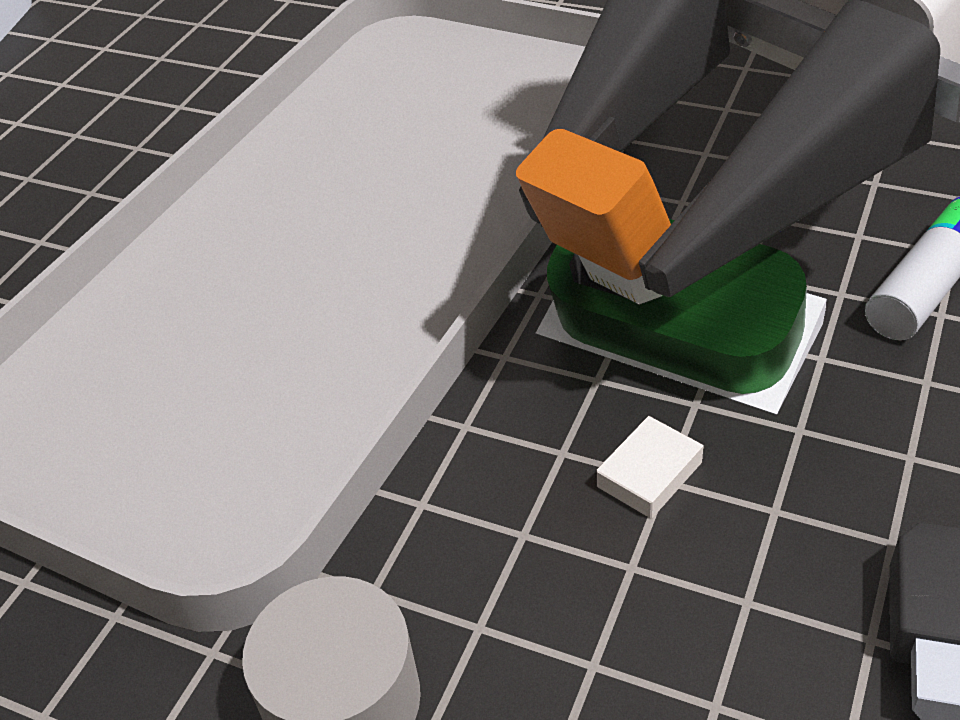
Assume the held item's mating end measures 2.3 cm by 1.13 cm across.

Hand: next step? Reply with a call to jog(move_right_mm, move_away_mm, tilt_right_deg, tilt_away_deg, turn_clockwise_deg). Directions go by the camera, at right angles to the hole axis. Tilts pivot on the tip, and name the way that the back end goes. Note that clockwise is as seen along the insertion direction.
jog(-3.9, 5.0, 9, -6, -15)
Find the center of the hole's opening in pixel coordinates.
(612, 272)
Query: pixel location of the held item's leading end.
(629, 275)
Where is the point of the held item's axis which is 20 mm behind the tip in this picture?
(605, 225)
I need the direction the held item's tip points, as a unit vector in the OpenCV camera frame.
[0.38, 0.53, 0.76]
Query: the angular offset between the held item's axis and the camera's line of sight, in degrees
40.8
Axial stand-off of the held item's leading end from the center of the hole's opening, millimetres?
5 mm
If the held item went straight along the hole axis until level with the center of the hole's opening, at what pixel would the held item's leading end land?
(631, 285)
